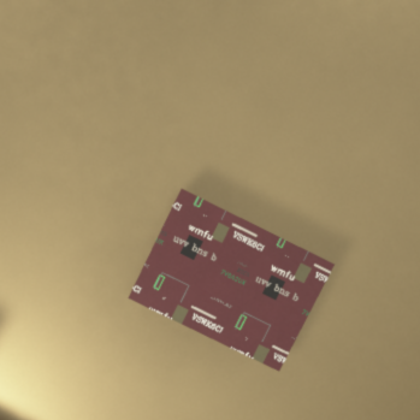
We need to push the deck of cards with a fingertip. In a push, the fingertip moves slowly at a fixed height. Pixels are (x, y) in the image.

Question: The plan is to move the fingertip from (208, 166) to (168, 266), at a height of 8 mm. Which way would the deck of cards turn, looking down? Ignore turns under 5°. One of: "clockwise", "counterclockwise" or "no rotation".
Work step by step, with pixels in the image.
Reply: In the image, it goes mostly down.
The center of mass is at (229, 280).
The push's line passes left of the center of mass.
Pushing down, left of the center of mass, turns it counterclockwise.
Answer: counterclockwise
